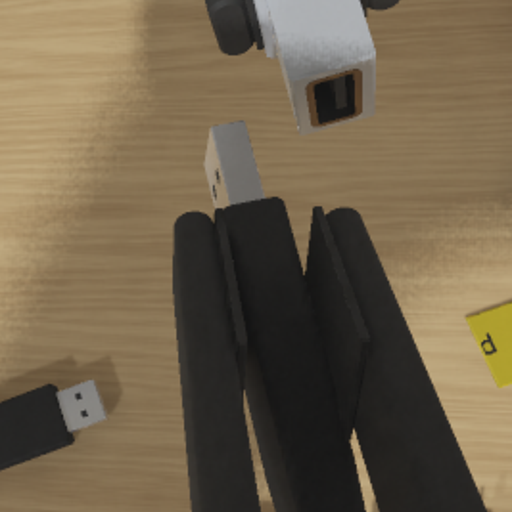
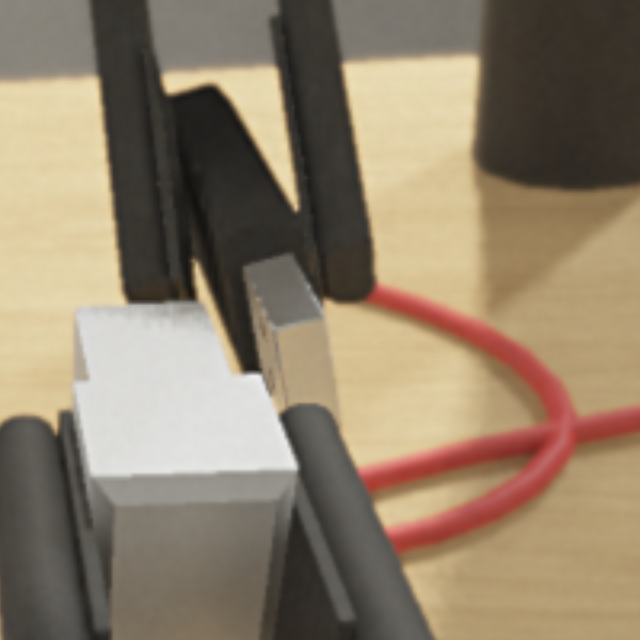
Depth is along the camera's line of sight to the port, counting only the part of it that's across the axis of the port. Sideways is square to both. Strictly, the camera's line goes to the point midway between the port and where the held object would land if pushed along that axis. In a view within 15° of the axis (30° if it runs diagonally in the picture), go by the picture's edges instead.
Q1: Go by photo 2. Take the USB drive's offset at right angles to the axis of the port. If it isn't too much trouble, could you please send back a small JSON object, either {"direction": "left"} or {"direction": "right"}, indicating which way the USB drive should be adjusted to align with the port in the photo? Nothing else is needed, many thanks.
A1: {"direction": "left"}
